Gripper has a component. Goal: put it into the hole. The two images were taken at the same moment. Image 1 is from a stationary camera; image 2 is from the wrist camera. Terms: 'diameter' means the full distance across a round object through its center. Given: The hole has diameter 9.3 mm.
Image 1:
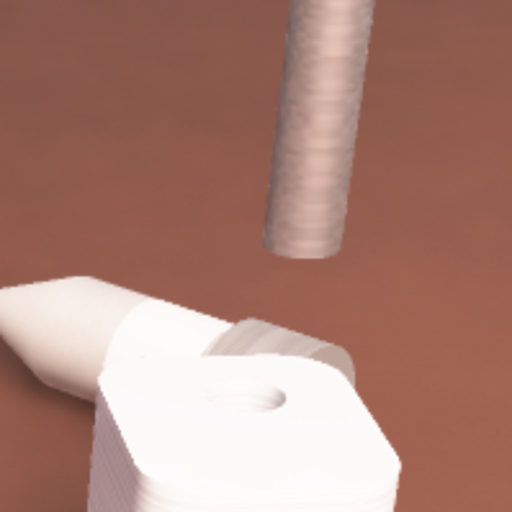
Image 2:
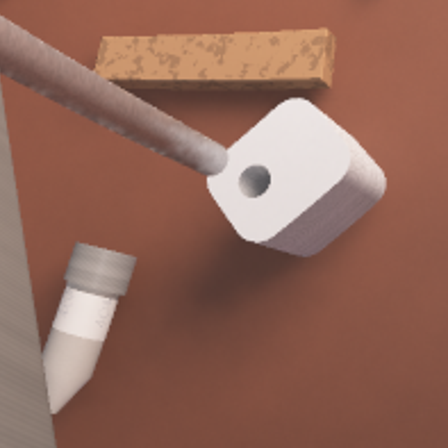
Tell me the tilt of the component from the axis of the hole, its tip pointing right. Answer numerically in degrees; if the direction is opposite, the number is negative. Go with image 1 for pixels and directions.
0.0
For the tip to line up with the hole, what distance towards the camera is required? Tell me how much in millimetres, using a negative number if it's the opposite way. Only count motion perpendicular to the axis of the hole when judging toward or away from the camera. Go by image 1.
3.2
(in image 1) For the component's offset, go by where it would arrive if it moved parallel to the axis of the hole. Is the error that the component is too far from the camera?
Yes
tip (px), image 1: (300, 244)
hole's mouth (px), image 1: (245, 395)
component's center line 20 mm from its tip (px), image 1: (323, 69)
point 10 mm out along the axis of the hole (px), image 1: (255, 314)
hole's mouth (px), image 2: (254, 181)
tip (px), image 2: (212, 159)
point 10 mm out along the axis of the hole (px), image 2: (239, 174)
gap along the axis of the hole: 17.3 mm
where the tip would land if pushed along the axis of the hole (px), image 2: (239, 173)
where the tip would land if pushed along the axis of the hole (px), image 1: (282, 387)
